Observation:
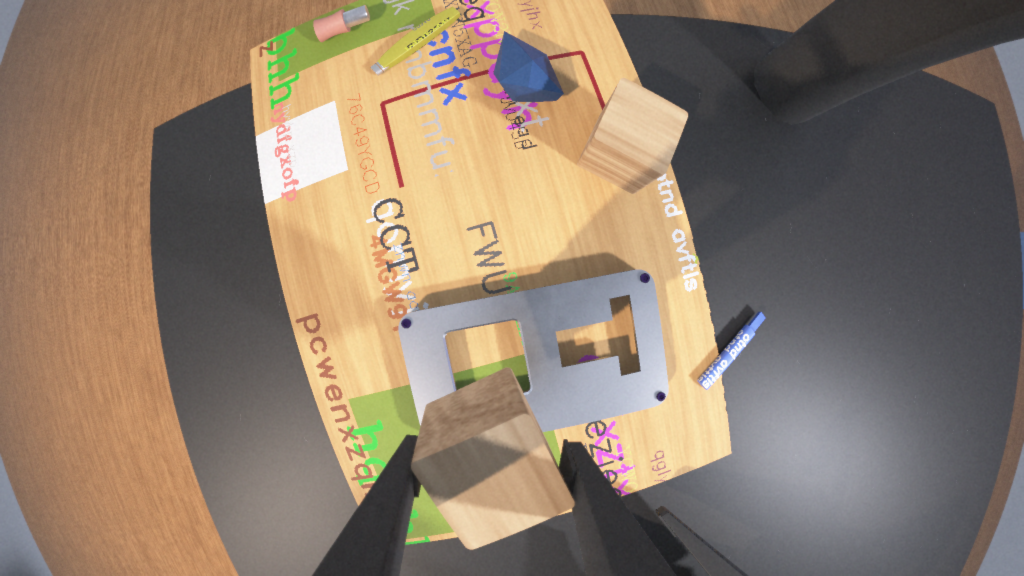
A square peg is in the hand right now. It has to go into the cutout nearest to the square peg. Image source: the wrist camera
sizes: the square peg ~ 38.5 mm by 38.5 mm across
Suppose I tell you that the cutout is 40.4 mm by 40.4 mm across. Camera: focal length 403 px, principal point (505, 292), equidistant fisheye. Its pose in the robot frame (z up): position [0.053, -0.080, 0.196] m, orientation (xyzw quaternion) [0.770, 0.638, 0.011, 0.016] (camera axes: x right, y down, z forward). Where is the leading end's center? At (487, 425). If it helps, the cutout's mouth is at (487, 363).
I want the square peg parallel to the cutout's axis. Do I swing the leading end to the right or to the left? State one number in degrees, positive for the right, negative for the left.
5.7

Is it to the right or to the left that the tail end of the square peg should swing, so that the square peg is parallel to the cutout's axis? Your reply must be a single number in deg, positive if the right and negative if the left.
-5.7

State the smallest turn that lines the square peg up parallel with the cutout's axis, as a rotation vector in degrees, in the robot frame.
[5, -4, 0]

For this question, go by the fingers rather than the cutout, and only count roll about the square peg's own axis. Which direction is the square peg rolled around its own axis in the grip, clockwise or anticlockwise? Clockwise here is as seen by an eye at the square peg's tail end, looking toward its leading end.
anticlockwise

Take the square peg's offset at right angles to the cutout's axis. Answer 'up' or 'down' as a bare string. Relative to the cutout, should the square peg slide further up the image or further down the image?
up

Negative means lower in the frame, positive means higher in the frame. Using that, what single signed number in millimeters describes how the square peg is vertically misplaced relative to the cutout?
-14.4 mm

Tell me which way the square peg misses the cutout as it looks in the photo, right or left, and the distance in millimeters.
Right, 2.1 millimeters

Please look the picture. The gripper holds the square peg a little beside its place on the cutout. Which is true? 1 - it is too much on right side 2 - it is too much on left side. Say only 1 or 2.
1

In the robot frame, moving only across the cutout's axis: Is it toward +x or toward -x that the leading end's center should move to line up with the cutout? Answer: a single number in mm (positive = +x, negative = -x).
-14.5

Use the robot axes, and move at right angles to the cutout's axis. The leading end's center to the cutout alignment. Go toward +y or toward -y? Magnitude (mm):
+y, 0.6 mm

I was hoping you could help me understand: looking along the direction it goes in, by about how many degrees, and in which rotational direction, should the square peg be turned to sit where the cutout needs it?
14.6° clockwise

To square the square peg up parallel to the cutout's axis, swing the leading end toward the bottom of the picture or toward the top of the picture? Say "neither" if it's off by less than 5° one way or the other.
neither

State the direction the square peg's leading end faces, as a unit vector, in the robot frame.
[-0.08, -0.09, -0.99]

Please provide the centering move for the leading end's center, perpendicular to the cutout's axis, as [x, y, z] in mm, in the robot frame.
[-14.5, 0.6, 0.0]

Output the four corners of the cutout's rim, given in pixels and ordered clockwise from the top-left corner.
(443, 333), (518, 319), (531, 391), (458, 404)

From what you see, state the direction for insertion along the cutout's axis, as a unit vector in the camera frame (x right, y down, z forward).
[0.00, -0.04, 1.00]

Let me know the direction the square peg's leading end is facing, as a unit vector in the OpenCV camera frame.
[-0.10, -0.10, 0.99]

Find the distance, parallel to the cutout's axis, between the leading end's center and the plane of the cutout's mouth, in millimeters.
Hard to tell from nearly end-on: roughly 37 to 60 mm. A look from the side would help.

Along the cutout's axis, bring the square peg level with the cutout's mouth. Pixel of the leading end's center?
(491, 389)
